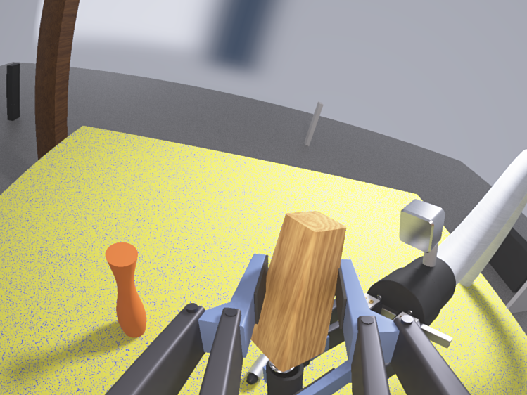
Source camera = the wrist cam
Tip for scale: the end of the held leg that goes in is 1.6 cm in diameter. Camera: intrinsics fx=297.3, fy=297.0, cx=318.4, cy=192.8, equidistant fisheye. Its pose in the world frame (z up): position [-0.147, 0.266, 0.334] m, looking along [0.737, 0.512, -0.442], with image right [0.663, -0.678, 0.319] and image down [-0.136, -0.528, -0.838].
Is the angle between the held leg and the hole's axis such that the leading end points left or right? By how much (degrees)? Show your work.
Leading end at (281, 364)
50 mm back along its center line: (296, 303)
If it were straight, that would be at (281, 301)
The difference has a component of 14.6 px right
At about 1.9 px/mm, that's 14.6 / 1.9 = 7.7 mm
Its back end leans asin(7.7 / 50) = 9° that way, so its leading end points left
=> Left, 9 degrees

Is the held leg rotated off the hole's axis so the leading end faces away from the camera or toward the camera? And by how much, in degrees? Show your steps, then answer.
If it were straight, the held leg would be seen about 43° from end-on
It's seen about 42° from end-on
Its back end leans 43 - 42 = 1° toward the camera, so its leading end points away from the camera
=> Away, 1 degree

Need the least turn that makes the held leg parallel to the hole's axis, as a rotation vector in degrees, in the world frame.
[-7, -5, 2]

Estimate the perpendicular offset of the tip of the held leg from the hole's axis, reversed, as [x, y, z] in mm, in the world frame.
[1.7, -1.3, 0.5]

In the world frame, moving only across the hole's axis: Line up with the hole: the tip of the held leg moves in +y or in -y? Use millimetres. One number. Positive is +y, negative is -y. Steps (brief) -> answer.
Move right ≈ 2.2 mm, along [0.73, -0.64, 0.23]
Move away from the camera ≈ 0.1 mm, along [0.68, 0.69, -0.25]
y: 2.2 × -0.64 + 0.1 × 0.69 = -1.3 mm
=> -1.3

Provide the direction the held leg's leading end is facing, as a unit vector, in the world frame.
[-0.10, -0.22, -0.97]

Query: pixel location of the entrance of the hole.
(284, 367)

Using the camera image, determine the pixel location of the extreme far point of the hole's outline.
(284, 357)

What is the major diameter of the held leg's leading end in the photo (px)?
23 px

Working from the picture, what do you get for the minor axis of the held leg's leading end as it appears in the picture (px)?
16 px

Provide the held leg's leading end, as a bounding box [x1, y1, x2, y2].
[269, 356, 292, 372]

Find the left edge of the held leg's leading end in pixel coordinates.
(269, 362)

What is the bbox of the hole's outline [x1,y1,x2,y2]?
[270, 357, 298, 377]

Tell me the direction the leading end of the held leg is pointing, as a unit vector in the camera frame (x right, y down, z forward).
[-0.22, 0.95, 0.24]

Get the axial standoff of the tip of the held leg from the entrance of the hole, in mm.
2.6 mm

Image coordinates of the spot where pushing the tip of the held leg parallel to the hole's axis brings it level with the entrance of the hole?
(281, 367)
